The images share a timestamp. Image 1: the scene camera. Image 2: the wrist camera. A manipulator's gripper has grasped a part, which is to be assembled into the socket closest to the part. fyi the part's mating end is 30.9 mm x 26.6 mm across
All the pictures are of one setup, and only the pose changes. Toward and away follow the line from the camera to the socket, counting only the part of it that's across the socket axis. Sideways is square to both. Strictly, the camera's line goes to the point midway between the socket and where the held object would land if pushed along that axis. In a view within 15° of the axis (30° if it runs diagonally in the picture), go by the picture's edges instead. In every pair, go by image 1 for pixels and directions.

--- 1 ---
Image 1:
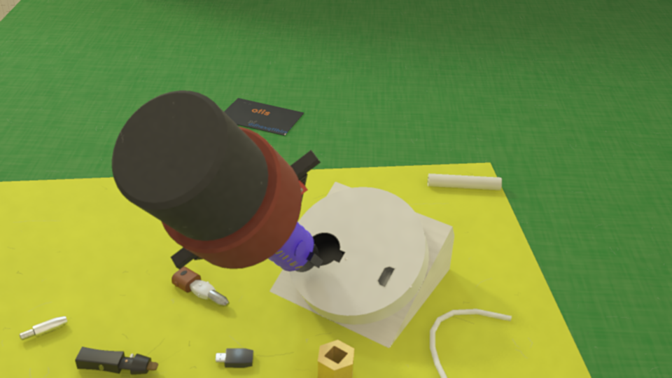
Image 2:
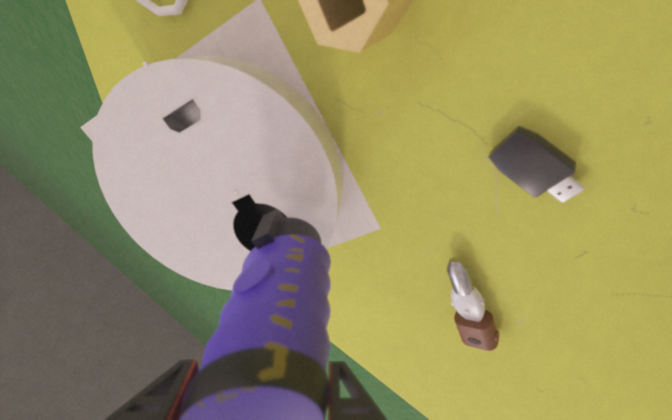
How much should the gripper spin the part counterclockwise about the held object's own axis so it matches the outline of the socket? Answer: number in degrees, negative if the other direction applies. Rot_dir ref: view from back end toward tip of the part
1

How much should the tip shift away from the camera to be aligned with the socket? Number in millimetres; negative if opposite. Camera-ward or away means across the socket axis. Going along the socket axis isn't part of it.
2.7

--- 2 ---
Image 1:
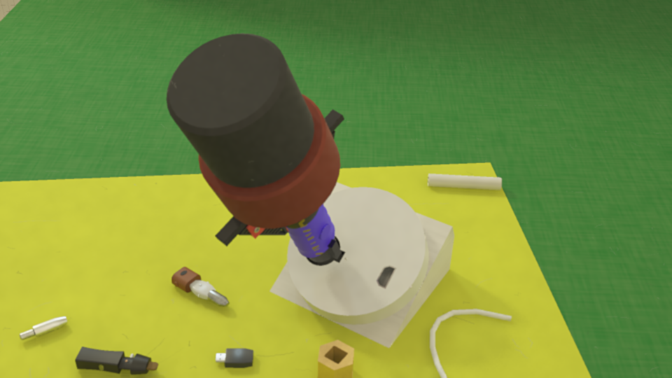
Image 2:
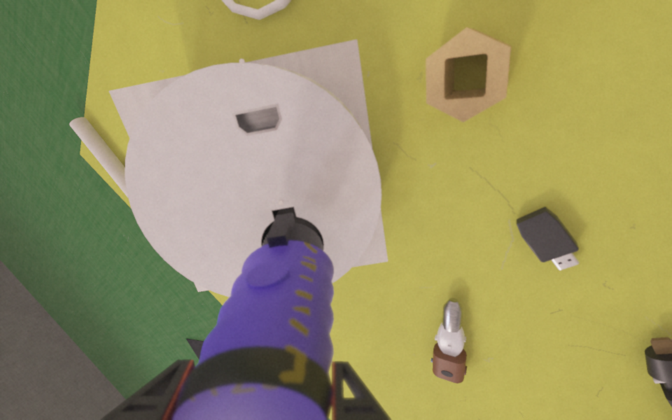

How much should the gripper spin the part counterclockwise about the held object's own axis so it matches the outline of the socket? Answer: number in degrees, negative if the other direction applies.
1

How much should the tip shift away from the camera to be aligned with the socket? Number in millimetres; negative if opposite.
5.0

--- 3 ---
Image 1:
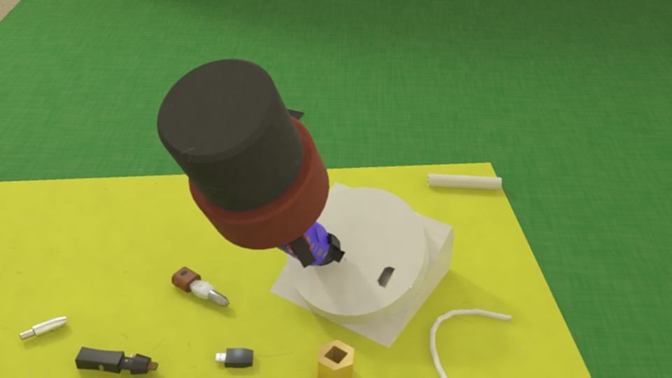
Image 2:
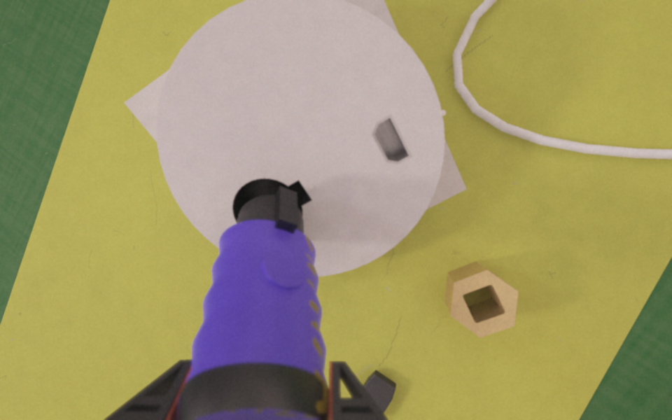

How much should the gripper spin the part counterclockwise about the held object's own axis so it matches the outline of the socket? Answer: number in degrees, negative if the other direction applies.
-31

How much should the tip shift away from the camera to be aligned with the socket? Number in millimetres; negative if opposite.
2.4

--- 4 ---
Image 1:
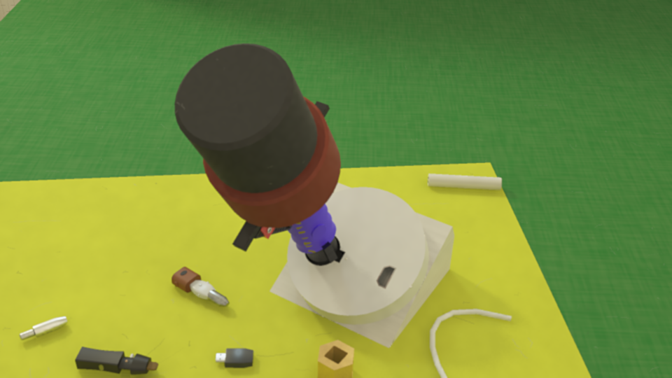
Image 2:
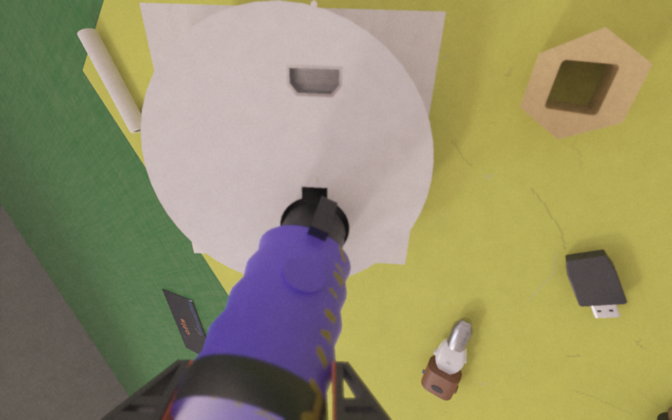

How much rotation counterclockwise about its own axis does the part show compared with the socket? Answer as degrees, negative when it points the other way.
-22

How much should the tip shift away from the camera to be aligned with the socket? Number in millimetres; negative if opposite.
0.5

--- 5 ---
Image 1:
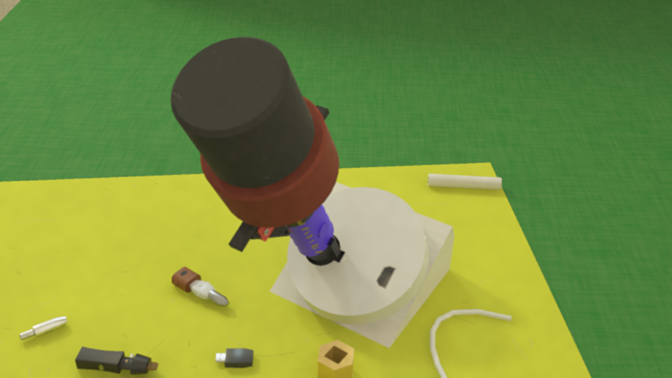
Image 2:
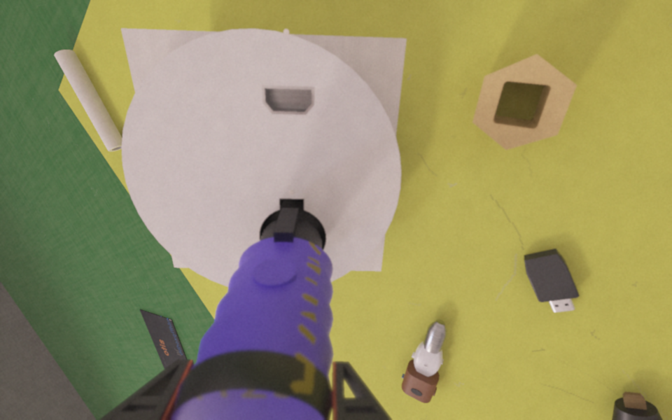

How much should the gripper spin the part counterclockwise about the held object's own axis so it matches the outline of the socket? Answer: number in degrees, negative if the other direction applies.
0

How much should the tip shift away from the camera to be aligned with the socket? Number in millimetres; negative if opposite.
0.0
